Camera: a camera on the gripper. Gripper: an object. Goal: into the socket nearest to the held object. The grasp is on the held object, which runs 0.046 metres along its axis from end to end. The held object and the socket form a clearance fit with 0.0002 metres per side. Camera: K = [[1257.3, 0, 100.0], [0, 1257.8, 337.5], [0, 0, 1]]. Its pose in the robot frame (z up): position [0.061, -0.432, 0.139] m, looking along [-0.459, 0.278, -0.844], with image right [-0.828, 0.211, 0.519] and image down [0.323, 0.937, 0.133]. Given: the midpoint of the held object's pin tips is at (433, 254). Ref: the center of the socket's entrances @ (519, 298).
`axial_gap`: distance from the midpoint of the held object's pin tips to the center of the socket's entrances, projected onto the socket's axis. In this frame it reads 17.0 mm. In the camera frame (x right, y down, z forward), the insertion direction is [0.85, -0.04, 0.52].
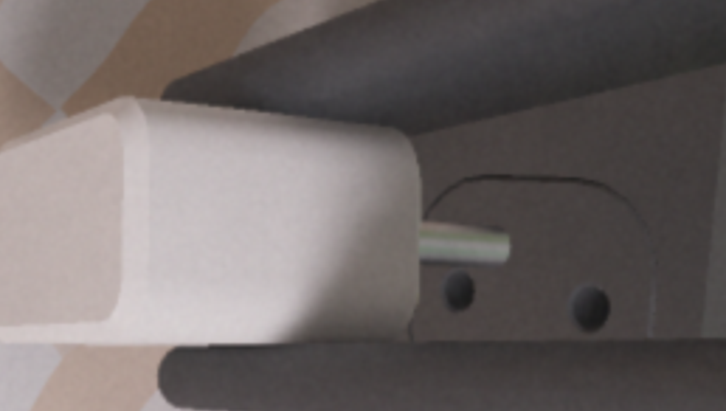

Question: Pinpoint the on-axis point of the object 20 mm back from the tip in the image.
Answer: (278, 244)

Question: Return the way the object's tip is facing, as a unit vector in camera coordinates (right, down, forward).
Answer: [0.89, 0.02, 0.45]

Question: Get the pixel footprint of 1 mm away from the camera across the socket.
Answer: 6.9

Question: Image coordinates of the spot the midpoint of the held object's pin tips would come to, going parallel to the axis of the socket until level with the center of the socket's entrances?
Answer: (539, 253)

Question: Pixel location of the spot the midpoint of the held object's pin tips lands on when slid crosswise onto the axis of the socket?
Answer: (413, 302)

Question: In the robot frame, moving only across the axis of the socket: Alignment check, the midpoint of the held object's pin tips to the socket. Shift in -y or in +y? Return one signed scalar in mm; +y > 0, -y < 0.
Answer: 5.2

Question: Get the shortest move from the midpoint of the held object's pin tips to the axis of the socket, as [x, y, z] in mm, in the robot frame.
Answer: [1.6, 5.2, -2.3]

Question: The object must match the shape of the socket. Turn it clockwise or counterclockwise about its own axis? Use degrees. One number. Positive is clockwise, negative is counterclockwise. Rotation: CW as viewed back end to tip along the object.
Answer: 8

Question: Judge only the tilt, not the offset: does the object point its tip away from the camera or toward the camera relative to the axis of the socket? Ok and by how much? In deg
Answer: Toward, 5 degrees

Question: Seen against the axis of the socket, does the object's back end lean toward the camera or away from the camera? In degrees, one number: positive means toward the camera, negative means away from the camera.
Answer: -5

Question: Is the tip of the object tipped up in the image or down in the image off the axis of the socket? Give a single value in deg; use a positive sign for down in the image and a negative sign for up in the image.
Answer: 3

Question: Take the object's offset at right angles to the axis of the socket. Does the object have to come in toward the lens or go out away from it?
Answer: out

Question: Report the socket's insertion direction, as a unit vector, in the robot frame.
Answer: [-0.96, 0.29, 0.00]
